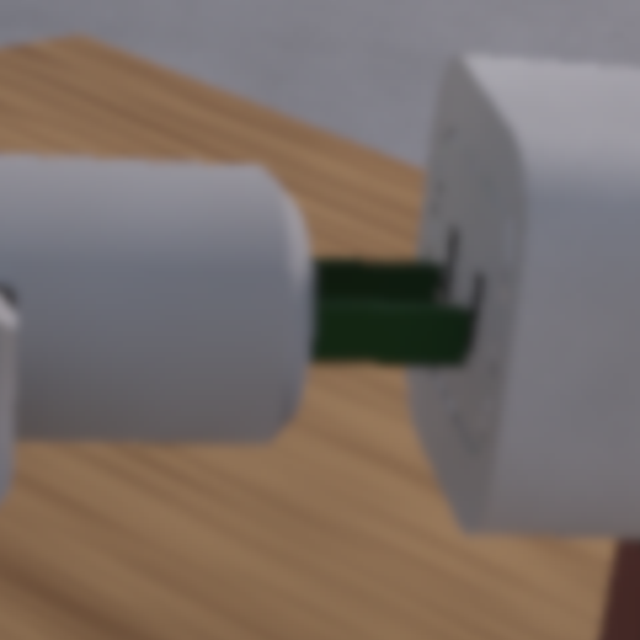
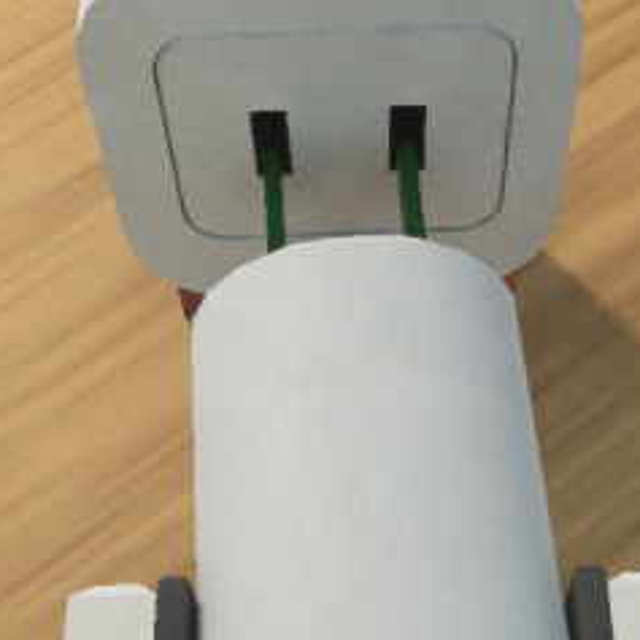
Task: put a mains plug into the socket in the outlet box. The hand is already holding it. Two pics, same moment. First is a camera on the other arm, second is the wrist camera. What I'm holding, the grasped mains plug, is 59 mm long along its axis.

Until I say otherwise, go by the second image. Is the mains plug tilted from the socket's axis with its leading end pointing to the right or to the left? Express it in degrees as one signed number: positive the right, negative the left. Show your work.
Leading end at (339,167)
30 mm back along its center line: (363,431)
If it were straight, that would be at (348,432)
The difference has a component of 14.9 px to the right
At about 11.76 px/mm, that's 14.9 / 11.76 = 1.3 mm
Its tail end leans asin(1.3 / 30) = 2° that way, so its leading end points to the left
So: -2
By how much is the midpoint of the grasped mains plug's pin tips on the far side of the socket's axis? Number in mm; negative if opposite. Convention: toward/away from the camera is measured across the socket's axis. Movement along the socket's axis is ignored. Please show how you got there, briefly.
The second image: leading end at (339,167), socket at (339,142)
The first image: leading end at (454,313), socket at (462,288)
Let g be the gap along the axis, d the offset away from the second image's camera, and s the offset to the right in the second image
s ≈ -0.1 mm
In the second image it looks 2.4 mm out along the axis: 0.7 g + 0.71 d = 2.4
In the first image it looks 2.7 mm across the axis (down is positive): 0.93 d + 0.37 s = 2.7
Solving: g = 0.4 mm, d = 2.9 mm
So: 2.9
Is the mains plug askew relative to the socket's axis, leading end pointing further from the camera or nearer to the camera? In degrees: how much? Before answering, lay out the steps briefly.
If it were straight, the mains plug would be seen about 46° from end-on
It's seen about 46° from end-on
Its tail end leans 46 - 46 = 0°
So: 0°
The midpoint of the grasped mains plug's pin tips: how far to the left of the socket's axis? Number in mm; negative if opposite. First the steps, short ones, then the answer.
Leading end at (339,167), socket at (339,142)
Gap along the axis ≈ 0.4 mm
Pushed straight in, it lands at (339,164)
Its miss has a component of 0.8 px to the left
Scale that way ≈ 10.57 px/mm
Offset = 0.8 / 10.57 = 0.1 mm
So: 0.1
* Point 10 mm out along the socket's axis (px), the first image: (368,283)
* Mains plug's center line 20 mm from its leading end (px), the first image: (268,307)
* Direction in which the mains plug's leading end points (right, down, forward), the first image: [0.96, -0.04, 0.29]
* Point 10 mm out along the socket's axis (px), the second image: (342,224)
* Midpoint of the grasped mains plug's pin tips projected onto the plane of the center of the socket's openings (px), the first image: (458,314)
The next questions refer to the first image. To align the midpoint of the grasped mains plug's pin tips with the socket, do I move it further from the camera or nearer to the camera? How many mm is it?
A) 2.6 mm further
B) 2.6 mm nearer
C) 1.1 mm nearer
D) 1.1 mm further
C
